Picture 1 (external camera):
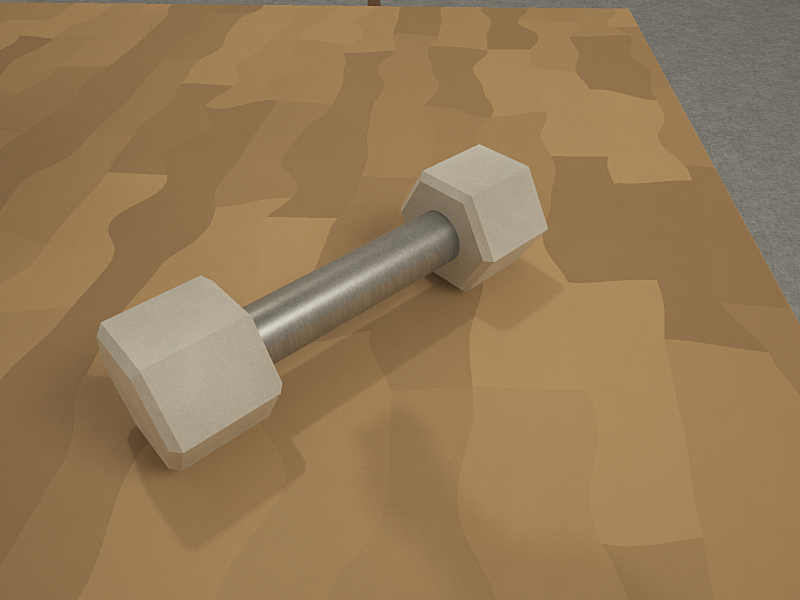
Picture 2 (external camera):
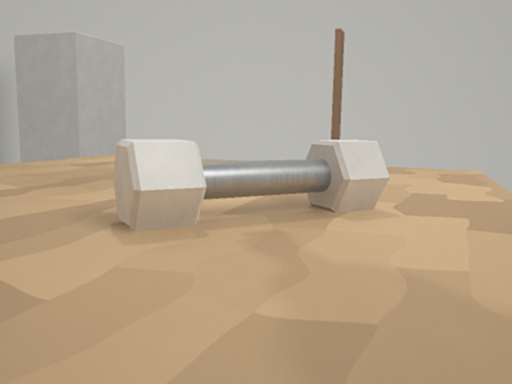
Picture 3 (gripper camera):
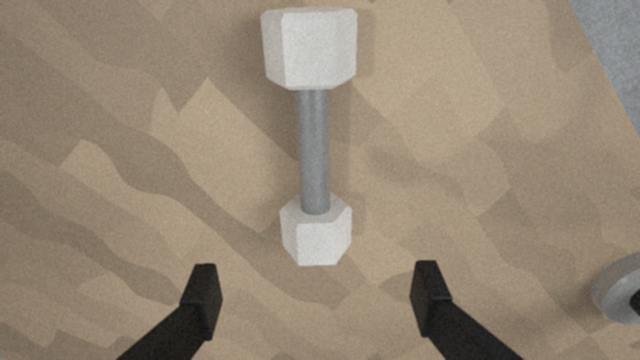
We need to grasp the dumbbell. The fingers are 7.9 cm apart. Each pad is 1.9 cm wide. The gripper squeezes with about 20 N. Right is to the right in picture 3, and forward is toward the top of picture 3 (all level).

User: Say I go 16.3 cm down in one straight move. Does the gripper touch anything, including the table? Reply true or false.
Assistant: true
